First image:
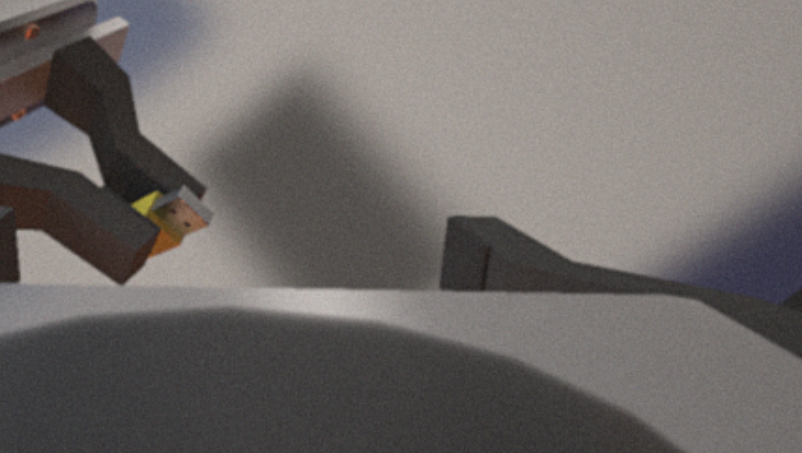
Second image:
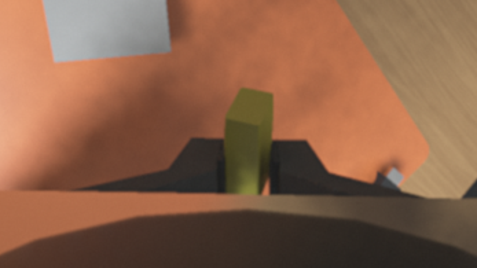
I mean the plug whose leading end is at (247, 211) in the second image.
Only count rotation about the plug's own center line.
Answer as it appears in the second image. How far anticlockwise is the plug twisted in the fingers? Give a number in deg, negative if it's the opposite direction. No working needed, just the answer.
-17
